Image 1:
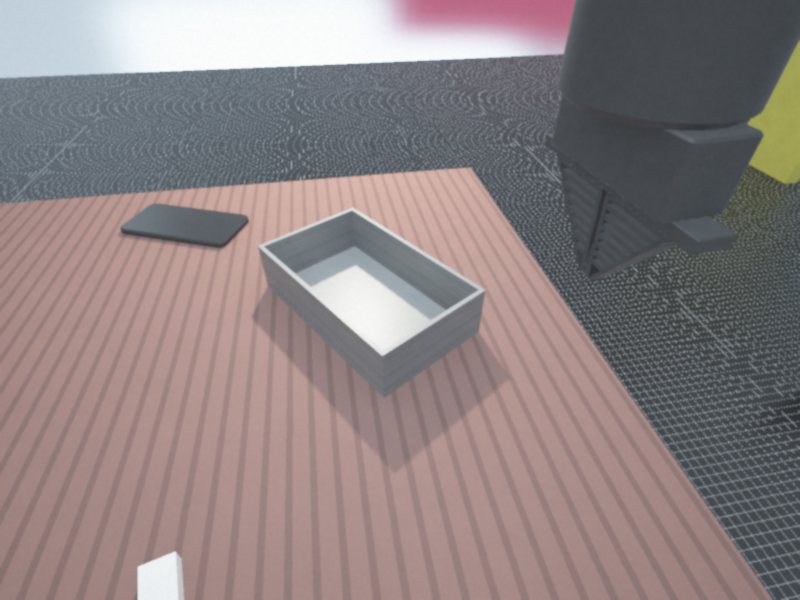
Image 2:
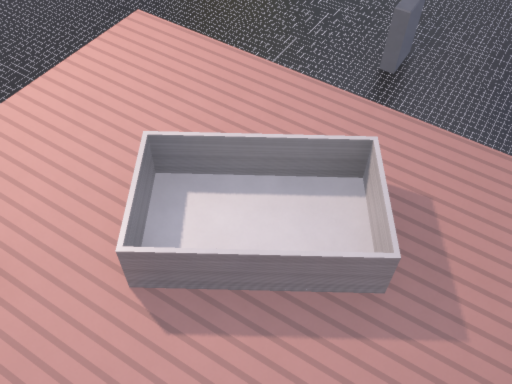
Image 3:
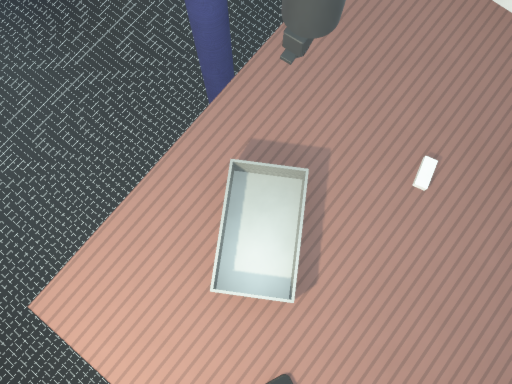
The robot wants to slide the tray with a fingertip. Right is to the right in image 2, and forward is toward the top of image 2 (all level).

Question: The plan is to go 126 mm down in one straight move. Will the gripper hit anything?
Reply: No
